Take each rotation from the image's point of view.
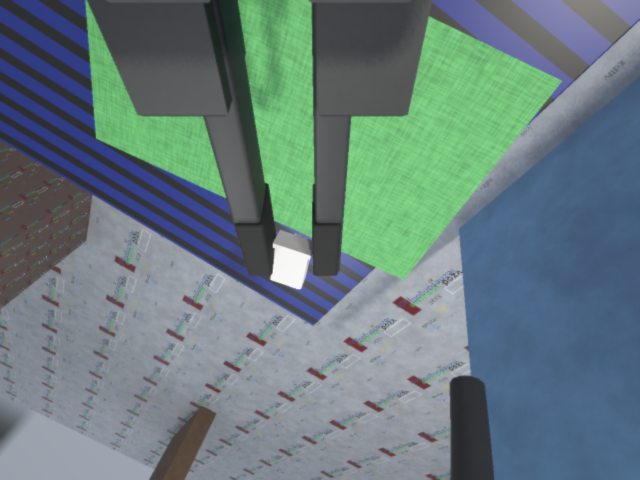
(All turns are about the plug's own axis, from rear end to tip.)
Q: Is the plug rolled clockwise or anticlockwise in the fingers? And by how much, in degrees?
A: Clockwise, 15 degrees
